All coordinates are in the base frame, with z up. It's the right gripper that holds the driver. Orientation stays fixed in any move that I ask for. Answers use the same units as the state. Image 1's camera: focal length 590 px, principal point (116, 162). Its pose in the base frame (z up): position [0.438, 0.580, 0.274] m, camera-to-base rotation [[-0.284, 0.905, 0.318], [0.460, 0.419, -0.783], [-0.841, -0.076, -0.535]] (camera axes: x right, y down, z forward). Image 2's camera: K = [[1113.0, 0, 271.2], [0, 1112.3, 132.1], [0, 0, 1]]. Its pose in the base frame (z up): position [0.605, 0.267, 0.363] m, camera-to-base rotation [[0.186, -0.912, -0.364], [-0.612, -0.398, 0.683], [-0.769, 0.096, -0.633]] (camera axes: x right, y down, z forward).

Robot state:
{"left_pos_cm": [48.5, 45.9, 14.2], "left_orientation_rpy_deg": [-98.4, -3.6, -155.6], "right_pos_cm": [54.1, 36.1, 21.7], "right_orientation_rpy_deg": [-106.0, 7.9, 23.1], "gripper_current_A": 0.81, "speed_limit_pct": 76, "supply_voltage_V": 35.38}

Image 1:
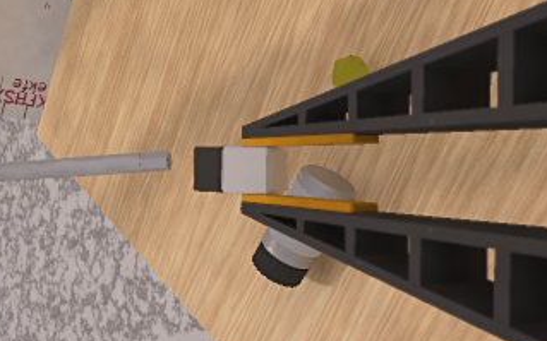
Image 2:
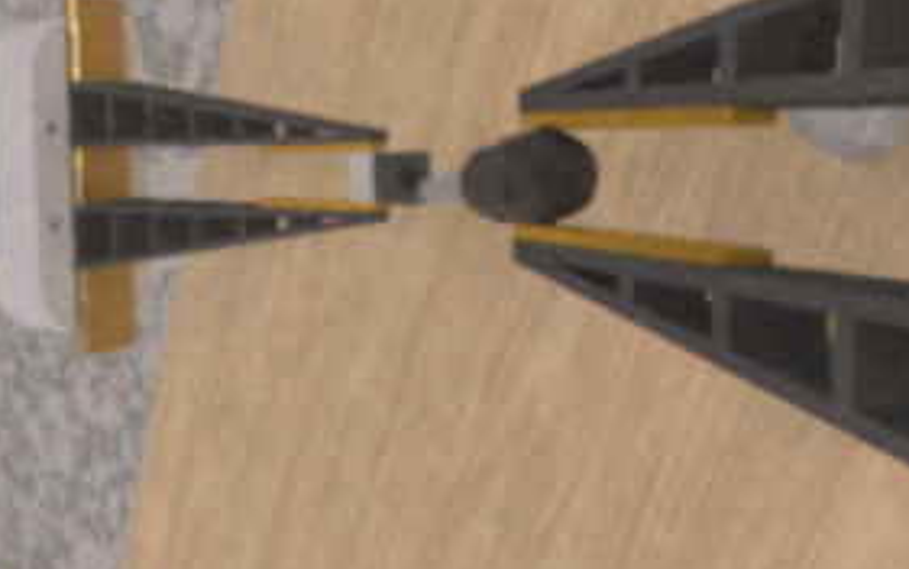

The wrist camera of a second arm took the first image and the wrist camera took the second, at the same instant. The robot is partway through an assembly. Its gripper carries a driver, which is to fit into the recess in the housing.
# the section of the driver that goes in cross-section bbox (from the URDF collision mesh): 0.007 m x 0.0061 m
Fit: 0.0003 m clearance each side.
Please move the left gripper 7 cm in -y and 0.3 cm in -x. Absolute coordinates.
[48.2, 38.9, 14.2]
